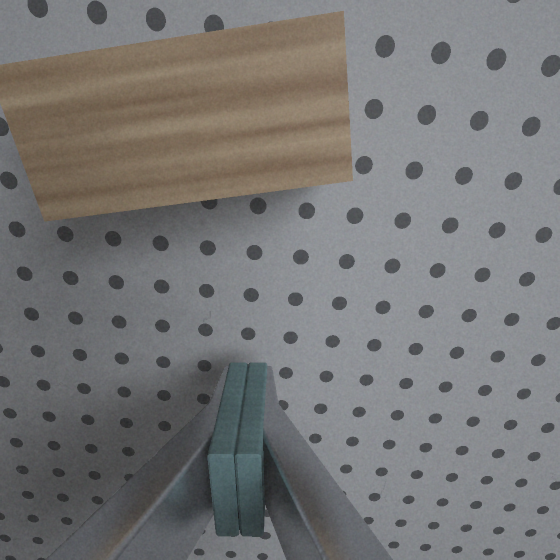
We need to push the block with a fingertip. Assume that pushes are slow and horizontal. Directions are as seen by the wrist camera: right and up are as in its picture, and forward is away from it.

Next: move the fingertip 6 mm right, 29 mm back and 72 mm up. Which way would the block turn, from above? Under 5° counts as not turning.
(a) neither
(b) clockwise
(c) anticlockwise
c
